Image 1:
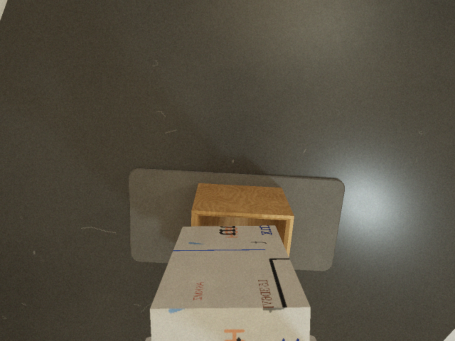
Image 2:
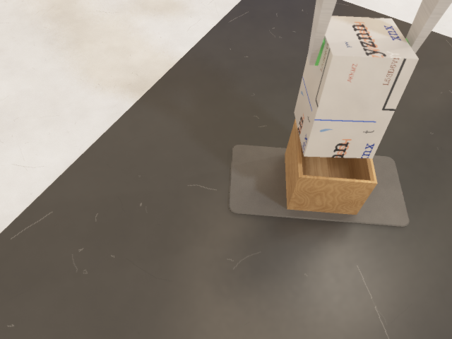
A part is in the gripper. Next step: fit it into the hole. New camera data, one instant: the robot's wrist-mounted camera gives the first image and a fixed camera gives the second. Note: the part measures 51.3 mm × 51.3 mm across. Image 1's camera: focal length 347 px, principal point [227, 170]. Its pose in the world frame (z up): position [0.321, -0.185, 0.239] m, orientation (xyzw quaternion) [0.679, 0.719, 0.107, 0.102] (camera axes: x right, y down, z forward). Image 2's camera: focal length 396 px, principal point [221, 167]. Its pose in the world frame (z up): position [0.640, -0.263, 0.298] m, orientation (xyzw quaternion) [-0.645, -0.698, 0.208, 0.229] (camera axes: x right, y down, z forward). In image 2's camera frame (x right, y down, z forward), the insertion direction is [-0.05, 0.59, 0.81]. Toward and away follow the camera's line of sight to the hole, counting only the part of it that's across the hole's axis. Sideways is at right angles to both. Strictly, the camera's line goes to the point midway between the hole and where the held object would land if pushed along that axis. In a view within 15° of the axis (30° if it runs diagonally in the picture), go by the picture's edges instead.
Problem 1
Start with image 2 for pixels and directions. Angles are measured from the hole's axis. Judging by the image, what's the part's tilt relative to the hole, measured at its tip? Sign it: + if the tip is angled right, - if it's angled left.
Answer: 3°

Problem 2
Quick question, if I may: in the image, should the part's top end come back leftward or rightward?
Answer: It should come back 3° rightward.

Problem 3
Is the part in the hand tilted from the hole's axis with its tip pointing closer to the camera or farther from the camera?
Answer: closer

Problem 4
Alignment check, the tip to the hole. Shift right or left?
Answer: right

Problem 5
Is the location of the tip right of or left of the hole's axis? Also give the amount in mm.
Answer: left, 7 mm

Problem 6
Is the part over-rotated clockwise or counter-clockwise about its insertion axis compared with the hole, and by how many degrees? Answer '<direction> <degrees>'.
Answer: counter-clockwise 4

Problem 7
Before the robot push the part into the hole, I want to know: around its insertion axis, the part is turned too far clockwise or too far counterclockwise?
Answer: Too far counterclockwise

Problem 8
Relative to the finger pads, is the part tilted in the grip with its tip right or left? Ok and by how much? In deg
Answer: 0°
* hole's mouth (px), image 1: [239, 258]
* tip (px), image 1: [229, 269]
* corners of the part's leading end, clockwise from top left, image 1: [182, 226], [275, 225], [274, 310], [185, 311]
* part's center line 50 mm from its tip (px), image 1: [230, 321]
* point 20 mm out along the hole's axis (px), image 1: [240, 277]
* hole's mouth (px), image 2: [334, 149]
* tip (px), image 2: [331, 134]
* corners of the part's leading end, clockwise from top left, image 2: [294, 112], [355, 114], [372, 158], [303, 156]
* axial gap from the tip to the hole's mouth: 16 mm
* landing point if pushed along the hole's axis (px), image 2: [325, 146]
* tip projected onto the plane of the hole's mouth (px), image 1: [229, 254]

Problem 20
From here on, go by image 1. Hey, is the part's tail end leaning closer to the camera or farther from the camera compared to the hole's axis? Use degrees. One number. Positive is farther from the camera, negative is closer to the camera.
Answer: -8

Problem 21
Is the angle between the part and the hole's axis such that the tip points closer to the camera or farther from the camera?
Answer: farther
